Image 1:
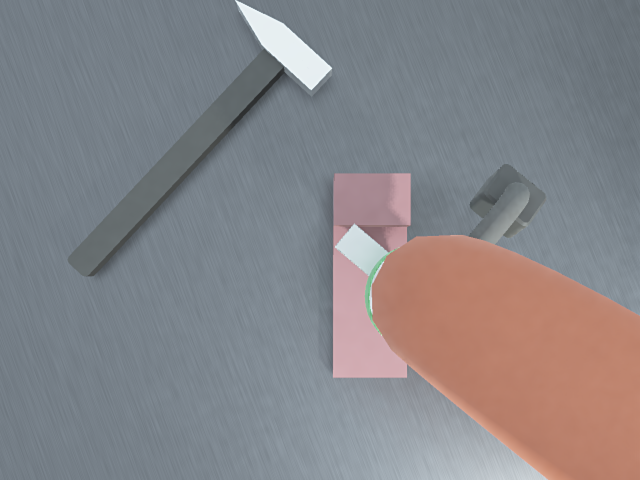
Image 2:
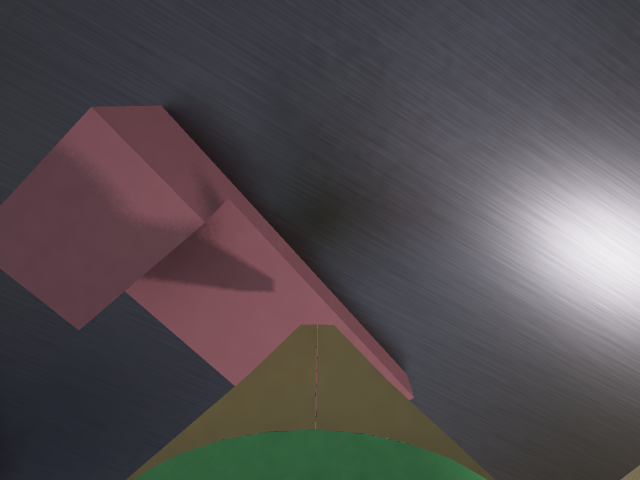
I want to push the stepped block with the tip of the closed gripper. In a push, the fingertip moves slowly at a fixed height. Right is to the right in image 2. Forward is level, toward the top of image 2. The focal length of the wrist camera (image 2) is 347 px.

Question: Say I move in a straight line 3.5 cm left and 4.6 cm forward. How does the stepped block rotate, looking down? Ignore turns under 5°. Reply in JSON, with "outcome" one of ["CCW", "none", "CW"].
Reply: {"outcome": "CCW"}

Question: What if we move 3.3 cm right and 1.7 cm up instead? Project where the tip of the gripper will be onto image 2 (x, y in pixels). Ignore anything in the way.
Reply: (437, 369)

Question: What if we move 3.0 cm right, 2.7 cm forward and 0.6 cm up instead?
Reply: (426, 259)
